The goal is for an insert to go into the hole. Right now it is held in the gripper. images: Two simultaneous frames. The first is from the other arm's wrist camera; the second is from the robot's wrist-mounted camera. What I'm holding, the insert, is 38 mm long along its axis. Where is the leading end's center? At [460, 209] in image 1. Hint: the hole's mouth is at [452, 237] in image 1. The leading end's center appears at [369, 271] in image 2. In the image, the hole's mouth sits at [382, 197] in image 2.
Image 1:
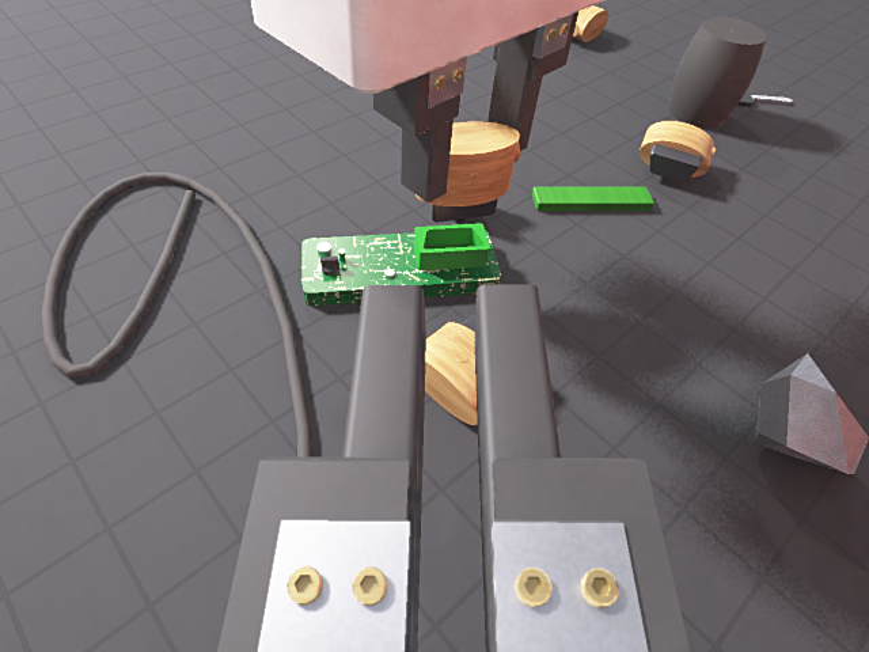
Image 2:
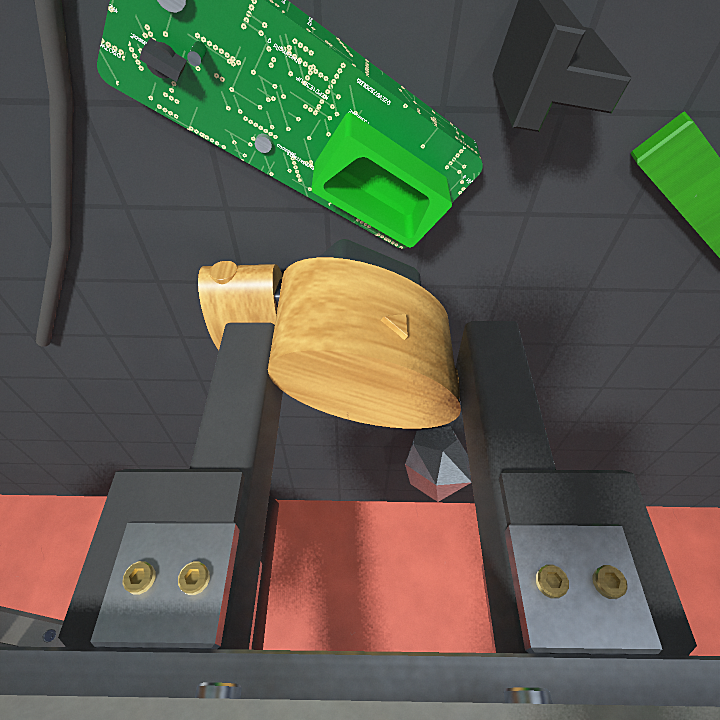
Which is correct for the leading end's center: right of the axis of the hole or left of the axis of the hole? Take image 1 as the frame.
Right

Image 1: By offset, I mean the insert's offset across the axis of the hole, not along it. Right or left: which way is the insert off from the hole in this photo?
It's off to the right.

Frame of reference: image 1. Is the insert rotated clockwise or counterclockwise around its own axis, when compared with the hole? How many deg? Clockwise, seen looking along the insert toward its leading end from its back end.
Counterclockwise, 6.4 degrees

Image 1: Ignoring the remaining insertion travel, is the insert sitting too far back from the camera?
No.

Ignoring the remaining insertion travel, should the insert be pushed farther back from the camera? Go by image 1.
Yes.
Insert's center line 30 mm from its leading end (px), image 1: [467, 154]
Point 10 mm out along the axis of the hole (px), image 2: [383, 218]
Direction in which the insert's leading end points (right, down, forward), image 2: [0.01, -0.79, 0.62]
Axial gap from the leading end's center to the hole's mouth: 24.3 mm
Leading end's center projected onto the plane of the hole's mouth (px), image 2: [369, 216]
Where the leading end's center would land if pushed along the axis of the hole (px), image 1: [455, 247]
